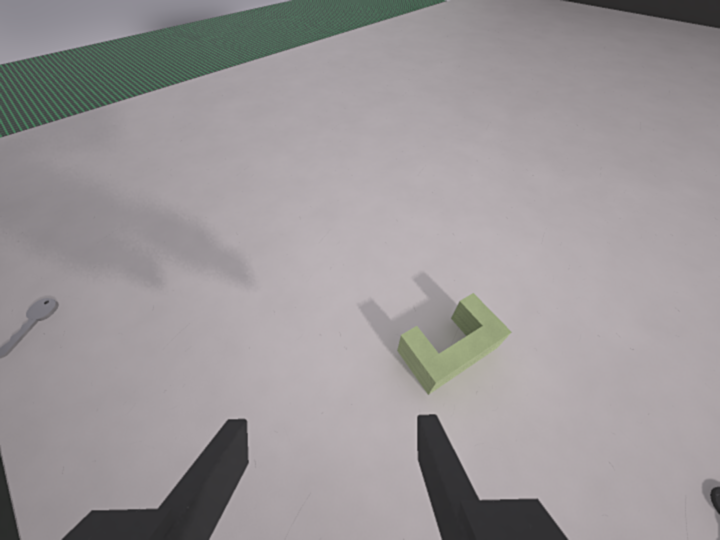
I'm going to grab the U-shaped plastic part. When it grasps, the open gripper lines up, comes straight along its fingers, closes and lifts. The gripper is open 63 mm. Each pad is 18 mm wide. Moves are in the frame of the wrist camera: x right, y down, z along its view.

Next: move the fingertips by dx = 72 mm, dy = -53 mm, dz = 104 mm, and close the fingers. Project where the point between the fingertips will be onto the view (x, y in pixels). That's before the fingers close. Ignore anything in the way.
[445, 284]

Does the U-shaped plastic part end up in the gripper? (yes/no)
no

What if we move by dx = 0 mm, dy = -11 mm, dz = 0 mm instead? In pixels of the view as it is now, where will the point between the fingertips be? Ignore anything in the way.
[333, 407]

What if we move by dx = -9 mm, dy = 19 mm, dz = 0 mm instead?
[309, 488]

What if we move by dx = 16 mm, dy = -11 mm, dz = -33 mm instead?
[380, 465]

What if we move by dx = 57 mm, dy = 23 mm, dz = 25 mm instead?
[461, 455]
